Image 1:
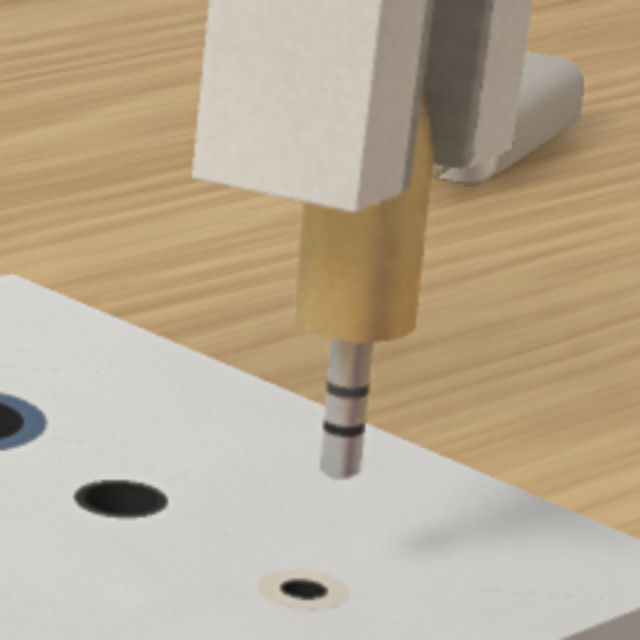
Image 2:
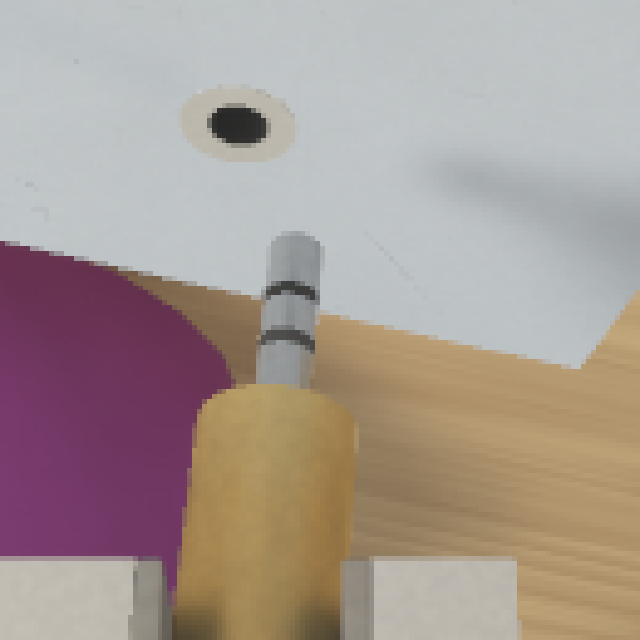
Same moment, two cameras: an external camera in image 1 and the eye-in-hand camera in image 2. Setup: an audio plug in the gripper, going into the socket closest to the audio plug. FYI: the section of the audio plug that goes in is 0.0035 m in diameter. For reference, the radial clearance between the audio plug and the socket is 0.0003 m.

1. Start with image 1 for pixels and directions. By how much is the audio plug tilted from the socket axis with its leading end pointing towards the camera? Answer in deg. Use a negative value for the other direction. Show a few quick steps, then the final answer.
Leading end at (339, 474)
20 mm back along its center line: (360, 252)
If it were straight, that would be at (361, 252)
The difference has a component of 0.6 px towards the camera
At about 3.84 px/mm, that's 0.6 / 3.84 = 0.2 mm
Its rear end leans asin(0.2 / 20) = 1° that way, so its leading end points away from the camera
Answer: -1
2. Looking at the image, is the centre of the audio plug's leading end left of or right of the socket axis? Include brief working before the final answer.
Leading end at (339, 474), socket at (303, 589)
Gap along the axis ≈ 9.3 mm
Pushed straight in, it lands at (329, 572)
Its miss has a component of 24.2 px right
Scale that way ≈ 11.77 px/mm
Offset = 24.2 / 11.77 = 2.1 mm
Answer: right
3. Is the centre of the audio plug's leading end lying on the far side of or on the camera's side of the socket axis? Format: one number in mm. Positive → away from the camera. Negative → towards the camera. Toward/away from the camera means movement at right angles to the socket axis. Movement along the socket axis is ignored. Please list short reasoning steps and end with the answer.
Image 1: leading end at (339, 474), socket at (303, 589)
Image 2: leading end at (296, 243), socket at (238, 125)
Let g be the gap along the axis, d the offset away from image 1's camera, and s the offset to the right in image 1
s ≈ 2.1 mm
In image 1 it looks 10.1 mm out along the axis: 0.9 g + 0.43 d = 10.1
In image 2 it looks 4.6 mm across the axis (right is positive): 0.85 d + 0.53 s = 4.6
Solving: g = 9.3 mm, d = 4.1 mm
Answer: 4.1
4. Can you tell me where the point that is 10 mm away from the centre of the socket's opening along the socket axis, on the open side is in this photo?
(314, 482)
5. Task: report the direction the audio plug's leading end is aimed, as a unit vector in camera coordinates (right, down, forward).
[-0.01, 0.91, 0.43]
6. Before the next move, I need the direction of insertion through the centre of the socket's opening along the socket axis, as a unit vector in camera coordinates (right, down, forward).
[-0.01, 0.91, 0.42]
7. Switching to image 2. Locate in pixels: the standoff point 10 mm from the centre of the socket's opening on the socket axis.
(225, 247)
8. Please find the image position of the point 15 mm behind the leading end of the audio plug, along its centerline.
(276, 442)
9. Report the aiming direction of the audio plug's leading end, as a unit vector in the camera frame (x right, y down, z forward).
[0.07, -0.89, 0.45]
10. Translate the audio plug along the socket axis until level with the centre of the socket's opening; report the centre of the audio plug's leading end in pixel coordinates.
(307, 129)
